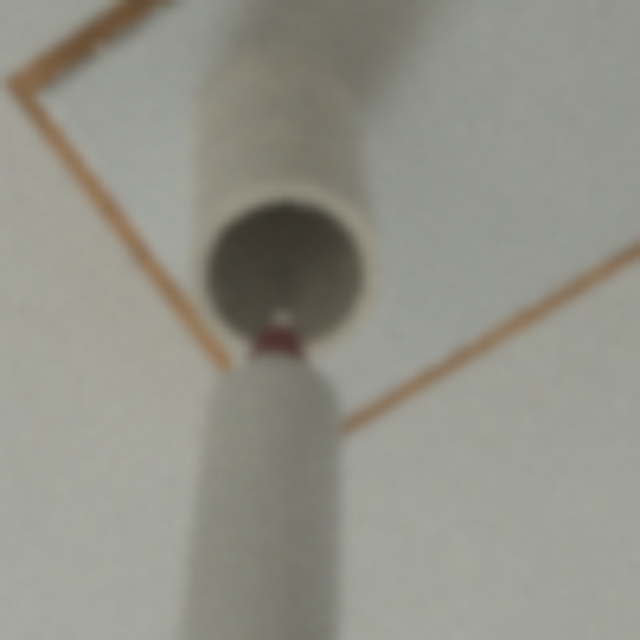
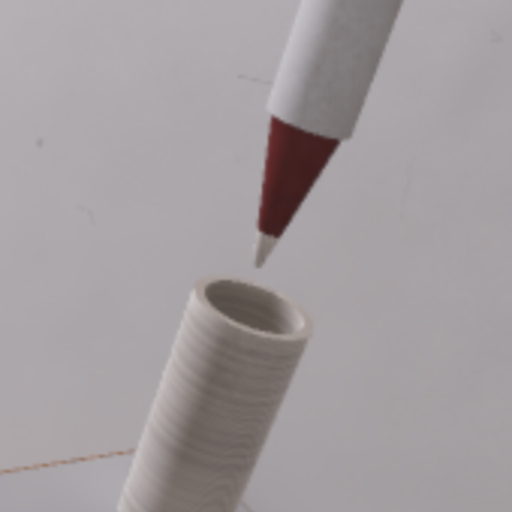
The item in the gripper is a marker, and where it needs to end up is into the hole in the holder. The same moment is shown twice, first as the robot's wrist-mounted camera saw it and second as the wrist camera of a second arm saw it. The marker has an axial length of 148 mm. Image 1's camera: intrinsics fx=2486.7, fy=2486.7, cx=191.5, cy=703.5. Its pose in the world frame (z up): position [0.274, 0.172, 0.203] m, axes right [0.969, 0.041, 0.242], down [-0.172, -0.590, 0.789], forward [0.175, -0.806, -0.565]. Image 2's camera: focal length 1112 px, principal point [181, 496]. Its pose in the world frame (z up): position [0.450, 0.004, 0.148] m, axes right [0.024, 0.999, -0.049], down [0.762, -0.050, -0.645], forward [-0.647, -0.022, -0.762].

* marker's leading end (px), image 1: [280, 317]
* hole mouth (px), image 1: [284, 276]
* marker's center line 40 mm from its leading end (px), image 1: [265, 536]
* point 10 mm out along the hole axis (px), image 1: [288, 322]
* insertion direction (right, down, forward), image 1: [0.00, -0.55, 0.84]
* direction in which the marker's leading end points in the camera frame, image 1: [0.06, -0.55, 0.83]
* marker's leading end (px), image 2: [256, 266]
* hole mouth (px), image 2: [254, 306]
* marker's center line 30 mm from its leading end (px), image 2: [336, 44]
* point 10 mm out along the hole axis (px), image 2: [279, 241]
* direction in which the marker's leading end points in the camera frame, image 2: [-0.30, 0.82, 0.49]
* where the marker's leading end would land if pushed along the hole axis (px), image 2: [243, 302]
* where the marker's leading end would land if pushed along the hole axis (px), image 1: [278, 292]
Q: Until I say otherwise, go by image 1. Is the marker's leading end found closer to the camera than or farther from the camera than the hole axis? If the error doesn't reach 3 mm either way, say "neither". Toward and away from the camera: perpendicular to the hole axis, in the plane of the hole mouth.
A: neither
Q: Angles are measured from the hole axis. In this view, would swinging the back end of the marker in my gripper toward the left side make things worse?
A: Yes
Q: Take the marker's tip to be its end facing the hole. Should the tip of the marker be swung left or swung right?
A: It should be swung left.
